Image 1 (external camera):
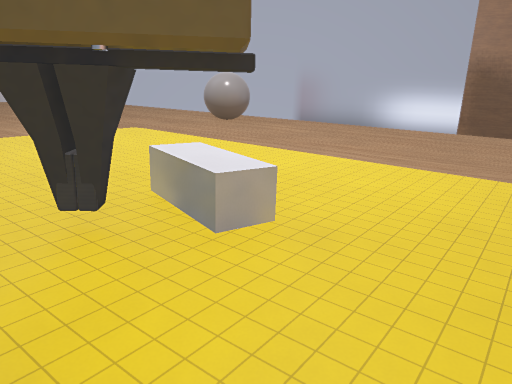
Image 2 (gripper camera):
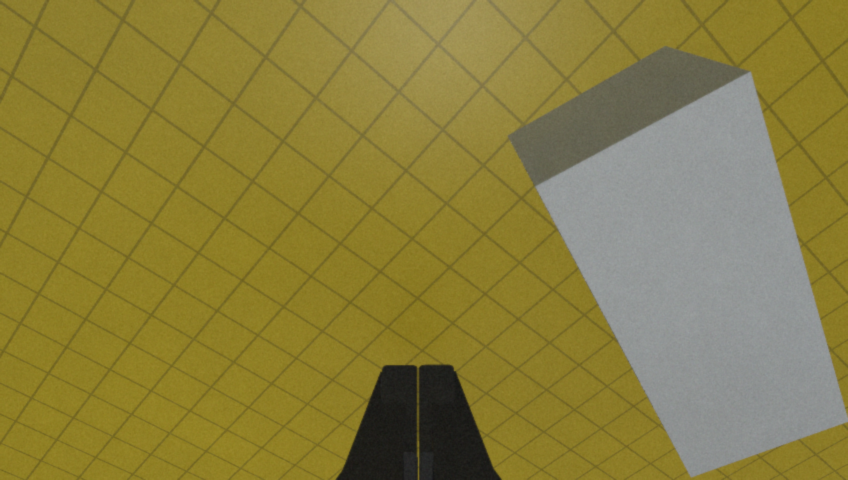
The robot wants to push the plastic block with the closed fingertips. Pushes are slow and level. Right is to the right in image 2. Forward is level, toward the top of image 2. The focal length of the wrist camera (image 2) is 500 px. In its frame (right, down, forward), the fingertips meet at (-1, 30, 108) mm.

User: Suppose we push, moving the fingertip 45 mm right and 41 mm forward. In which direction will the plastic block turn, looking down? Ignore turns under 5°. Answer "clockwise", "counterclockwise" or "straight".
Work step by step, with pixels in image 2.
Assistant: The push goes from (418, 381) to (667, 206).
In image 2, it goes mostly right.
The center of mass is at (679, 279). Projected to the push's height, it's at (667, 265).
The push's line passes above the center of mass.
Pushing right, above the center of mass, turns it clockwise.
Answer: clockwise

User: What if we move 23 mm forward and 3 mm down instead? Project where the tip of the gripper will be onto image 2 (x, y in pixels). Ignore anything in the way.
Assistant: (417, 281)
